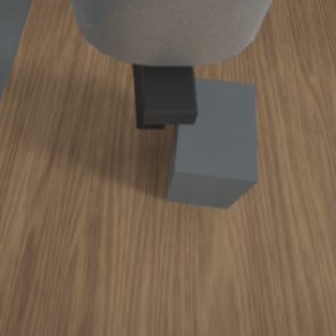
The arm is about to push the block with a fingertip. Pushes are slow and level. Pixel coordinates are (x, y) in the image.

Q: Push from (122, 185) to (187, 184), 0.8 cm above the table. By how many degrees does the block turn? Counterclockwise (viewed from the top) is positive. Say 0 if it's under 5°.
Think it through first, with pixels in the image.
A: In the image, it goes mostly right.
The center of mass is at (206, 147). Projected to the push's height, it's at (200, 160).
The push's line passes below the center of mass.
Pushing right, below the center of mass, turns it counterclockwise.
Answer: 25
